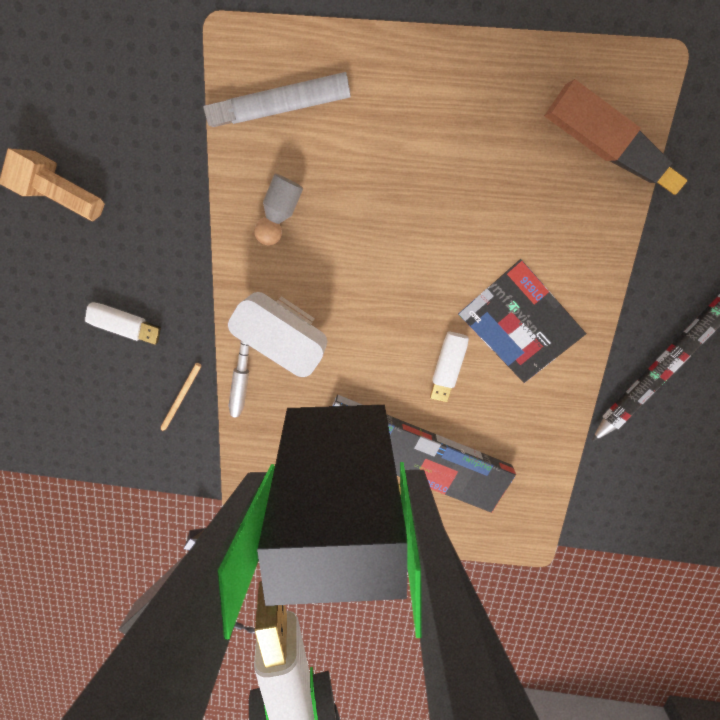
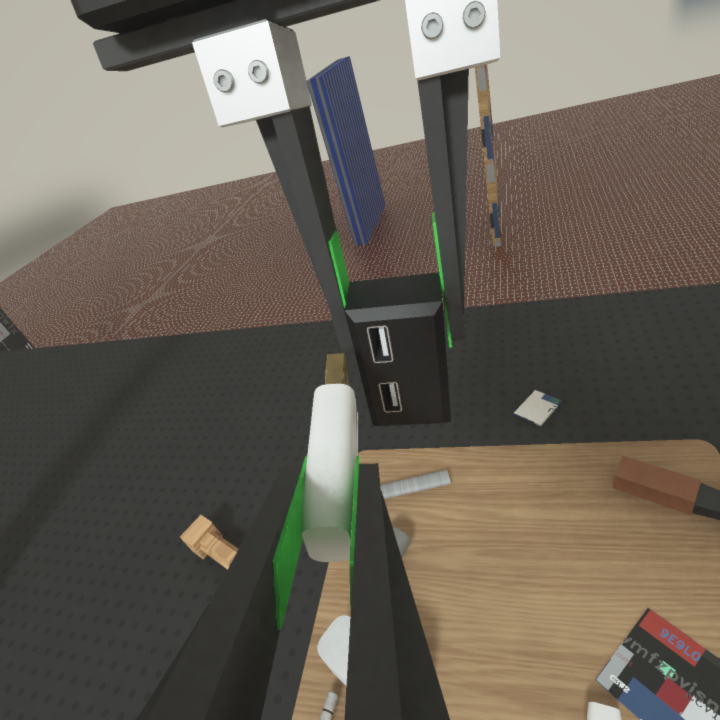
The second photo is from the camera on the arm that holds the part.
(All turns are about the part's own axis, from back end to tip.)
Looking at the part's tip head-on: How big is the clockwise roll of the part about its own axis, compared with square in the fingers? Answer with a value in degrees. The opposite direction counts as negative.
4
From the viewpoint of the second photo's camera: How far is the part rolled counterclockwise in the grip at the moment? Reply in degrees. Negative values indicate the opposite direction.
4
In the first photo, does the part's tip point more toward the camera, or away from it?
Toward
